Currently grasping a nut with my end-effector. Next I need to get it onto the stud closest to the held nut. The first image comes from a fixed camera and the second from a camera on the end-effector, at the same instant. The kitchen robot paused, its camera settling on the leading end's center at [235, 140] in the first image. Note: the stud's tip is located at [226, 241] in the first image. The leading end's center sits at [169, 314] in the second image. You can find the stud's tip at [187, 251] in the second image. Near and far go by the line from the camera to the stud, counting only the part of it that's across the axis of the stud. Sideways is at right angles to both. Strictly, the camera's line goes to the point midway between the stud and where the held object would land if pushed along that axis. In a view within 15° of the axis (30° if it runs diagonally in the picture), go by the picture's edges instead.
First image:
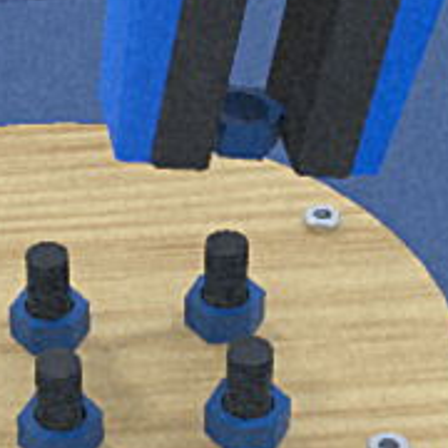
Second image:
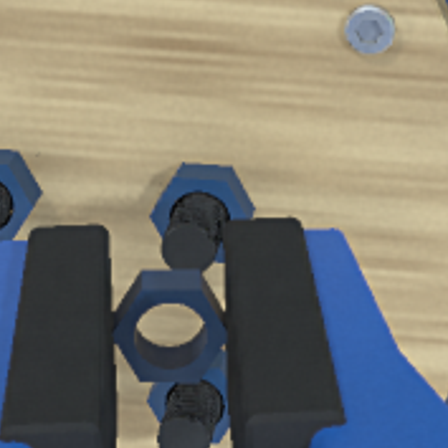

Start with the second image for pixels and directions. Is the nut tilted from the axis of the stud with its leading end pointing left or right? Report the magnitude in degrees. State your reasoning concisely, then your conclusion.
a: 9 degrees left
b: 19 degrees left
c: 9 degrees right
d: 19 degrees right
Leading end at [169, 314]
10 mm back along its center line: [171, 359]
If it were straight, that would be at [152, 359]
The difference has a component of 17.6 px right
At about 10.96 px/mm, that's 17.6 / 10.96 = 1.6 mm
Its tail end leans asin(1.6 / 10) = 9° that way, so its leading end points left
=> a
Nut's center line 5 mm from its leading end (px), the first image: [243, 106]
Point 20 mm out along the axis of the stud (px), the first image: [231, 113]
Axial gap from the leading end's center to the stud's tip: 15.9 mm
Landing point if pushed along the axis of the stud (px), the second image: [193, 251]
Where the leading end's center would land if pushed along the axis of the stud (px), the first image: [231, 241]
